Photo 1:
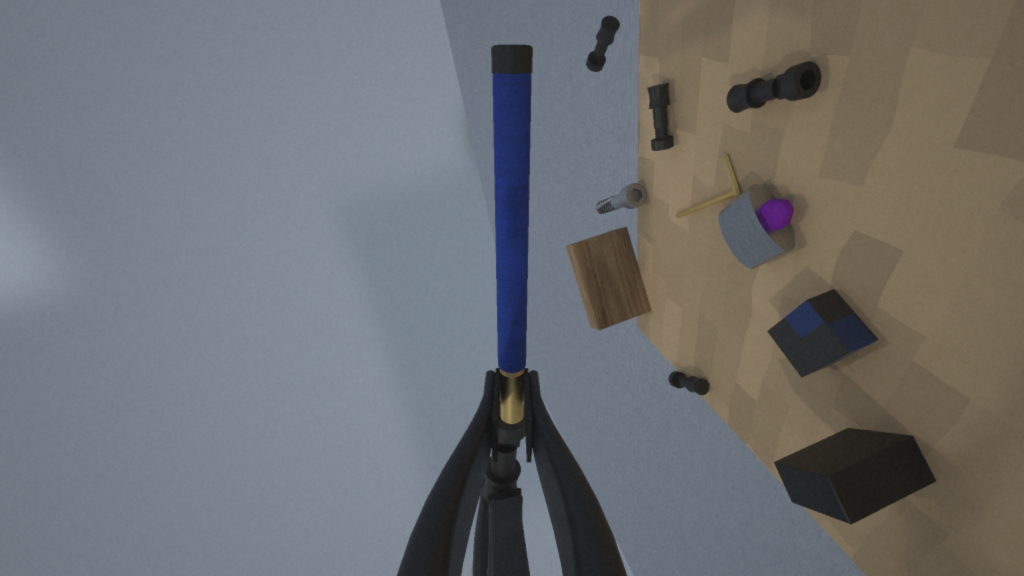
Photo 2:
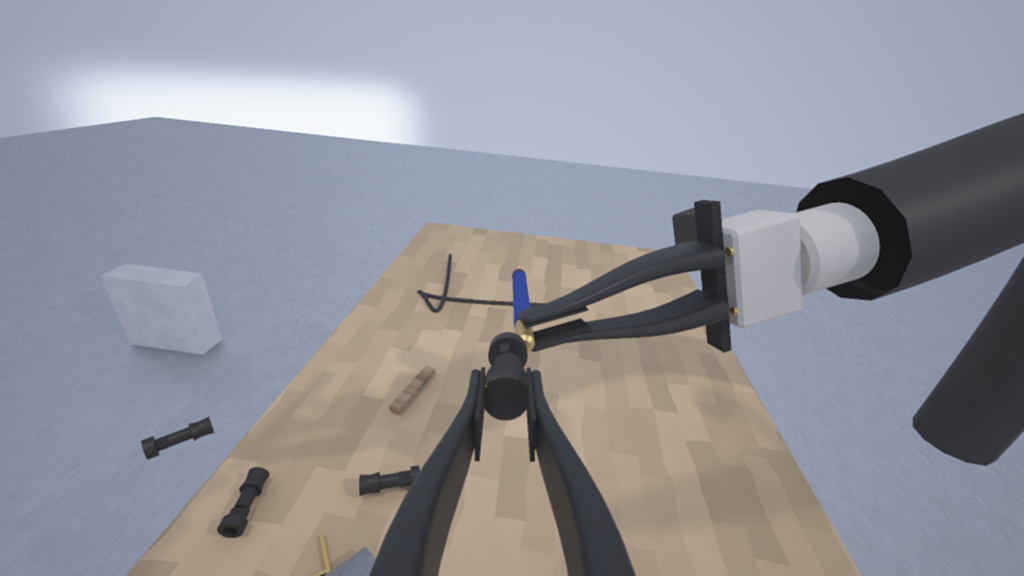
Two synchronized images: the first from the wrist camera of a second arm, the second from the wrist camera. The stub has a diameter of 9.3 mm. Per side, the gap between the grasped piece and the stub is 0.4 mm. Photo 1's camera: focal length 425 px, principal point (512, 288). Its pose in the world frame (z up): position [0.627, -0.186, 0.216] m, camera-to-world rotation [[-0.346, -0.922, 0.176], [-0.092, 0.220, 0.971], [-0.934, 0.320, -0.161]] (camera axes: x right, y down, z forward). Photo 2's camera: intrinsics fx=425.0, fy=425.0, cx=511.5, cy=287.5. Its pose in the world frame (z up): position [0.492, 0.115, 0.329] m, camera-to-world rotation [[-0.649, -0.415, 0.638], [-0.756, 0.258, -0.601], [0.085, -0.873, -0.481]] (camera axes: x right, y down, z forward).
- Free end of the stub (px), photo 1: (511, 418)
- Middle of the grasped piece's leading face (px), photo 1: (508, 413)
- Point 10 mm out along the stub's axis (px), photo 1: (511, 436)
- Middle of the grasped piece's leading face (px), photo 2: (508, 349)
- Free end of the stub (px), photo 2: (525, 345)
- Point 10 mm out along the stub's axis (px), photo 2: (526, 354)
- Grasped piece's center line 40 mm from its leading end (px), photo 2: (506, 387)
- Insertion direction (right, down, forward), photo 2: [-0.01, -0.29, 0.96]
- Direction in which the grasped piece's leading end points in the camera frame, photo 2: [0.01, -0.22, 0.98]
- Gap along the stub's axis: 5.0 mm
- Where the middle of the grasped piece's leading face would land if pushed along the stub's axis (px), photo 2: (508, 345)
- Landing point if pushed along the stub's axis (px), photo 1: (508, 404)
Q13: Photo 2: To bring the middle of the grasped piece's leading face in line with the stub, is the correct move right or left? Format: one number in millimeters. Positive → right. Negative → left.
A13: 8.3
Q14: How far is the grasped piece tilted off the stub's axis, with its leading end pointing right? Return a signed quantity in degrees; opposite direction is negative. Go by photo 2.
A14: 1
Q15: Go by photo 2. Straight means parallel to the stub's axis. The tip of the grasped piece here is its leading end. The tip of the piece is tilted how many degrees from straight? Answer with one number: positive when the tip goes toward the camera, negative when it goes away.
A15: -4°
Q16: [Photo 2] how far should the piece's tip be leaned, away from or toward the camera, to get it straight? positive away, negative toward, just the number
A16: -4°
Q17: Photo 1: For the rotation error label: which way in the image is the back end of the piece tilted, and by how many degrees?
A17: Left, 4°
